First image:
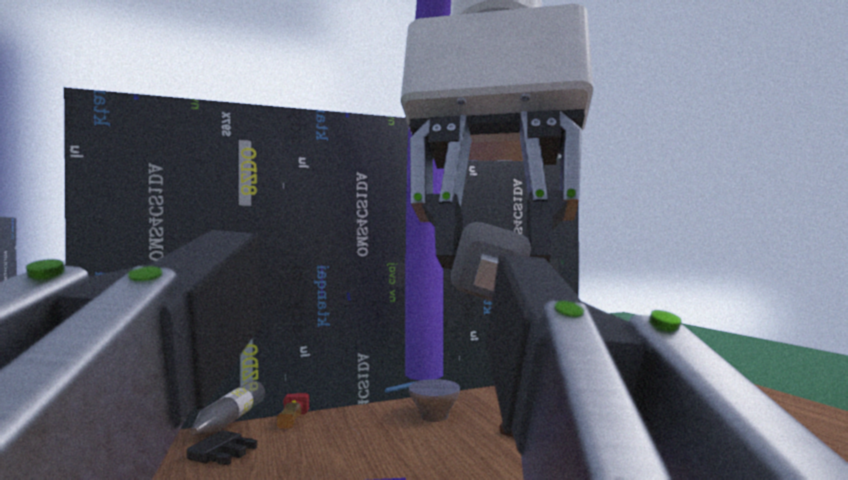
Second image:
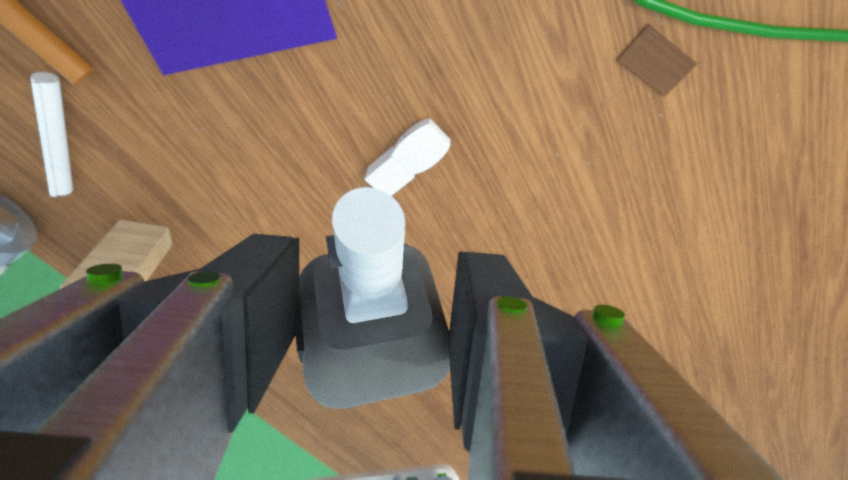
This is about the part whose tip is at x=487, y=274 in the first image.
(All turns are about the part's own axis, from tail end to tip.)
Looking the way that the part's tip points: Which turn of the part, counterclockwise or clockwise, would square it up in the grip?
clockwise
